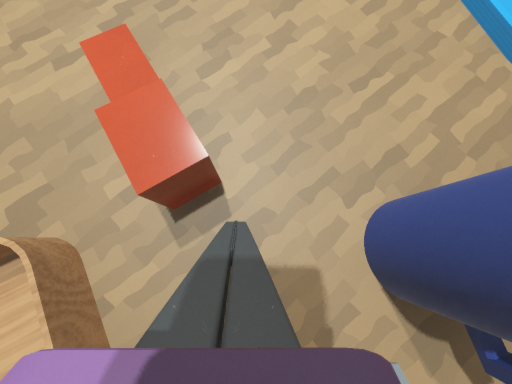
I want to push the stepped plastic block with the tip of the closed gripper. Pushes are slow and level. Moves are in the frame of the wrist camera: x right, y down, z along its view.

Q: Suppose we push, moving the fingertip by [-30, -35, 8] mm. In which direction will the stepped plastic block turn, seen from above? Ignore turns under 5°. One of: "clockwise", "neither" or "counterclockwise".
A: neither
